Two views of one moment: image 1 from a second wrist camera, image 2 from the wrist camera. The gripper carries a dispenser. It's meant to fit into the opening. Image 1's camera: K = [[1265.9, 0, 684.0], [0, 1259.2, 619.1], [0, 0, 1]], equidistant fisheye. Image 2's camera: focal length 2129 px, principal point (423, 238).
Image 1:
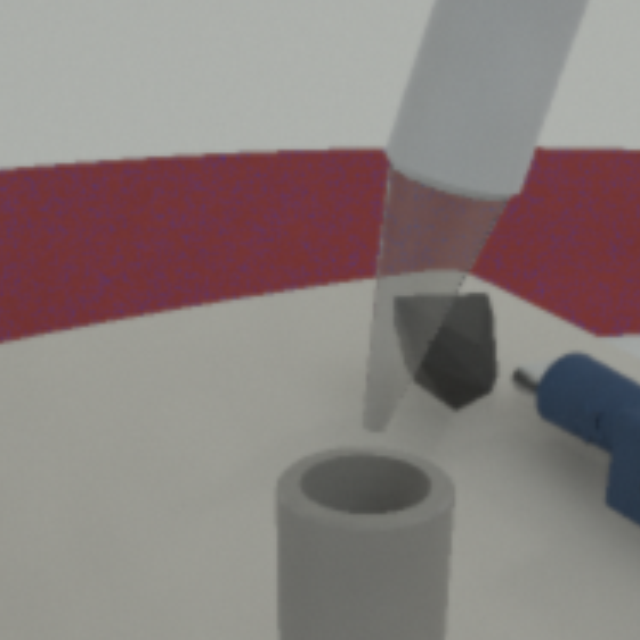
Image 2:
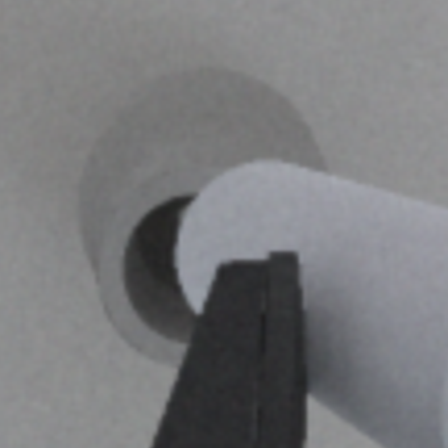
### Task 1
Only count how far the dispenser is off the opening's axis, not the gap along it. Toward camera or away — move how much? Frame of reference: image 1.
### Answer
5.0 mm toward the camera.
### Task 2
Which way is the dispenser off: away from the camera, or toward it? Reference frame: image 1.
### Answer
away
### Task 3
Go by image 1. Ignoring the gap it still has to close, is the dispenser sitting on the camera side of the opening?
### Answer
No
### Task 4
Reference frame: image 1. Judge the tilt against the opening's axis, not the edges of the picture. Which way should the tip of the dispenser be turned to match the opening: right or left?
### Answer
Right
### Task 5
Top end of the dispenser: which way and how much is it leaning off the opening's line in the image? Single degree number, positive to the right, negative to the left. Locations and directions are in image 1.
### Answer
12°
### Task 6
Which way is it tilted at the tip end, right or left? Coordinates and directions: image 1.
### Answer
left
